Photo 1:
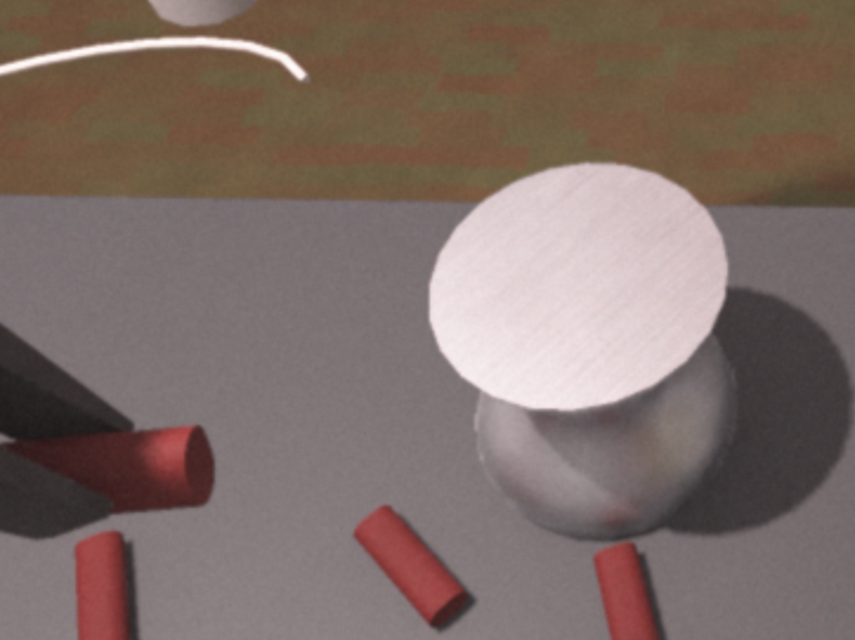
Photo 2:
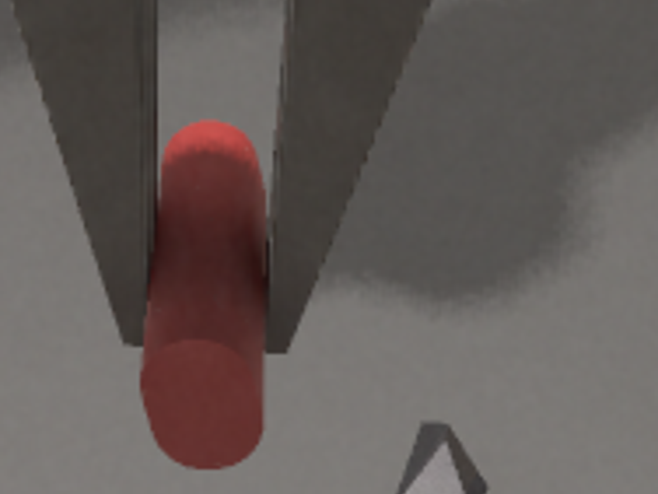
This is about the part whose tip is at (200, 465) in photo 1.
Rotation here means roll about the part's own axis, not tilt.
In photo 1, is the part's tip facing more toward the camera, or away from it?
Toward
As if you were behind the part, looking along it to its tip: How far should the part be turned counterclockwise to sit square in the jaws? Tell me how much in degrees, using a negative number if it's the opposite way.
-15.2
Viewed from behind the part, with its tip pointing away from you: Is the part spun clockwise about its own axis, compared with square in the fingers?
No
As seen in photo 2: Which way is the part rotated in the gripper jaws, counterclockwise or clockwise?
Counterclockwise
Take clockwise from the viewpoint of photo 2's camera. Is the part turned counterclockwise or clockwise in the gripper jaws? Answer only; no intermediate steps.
Counterclockwise
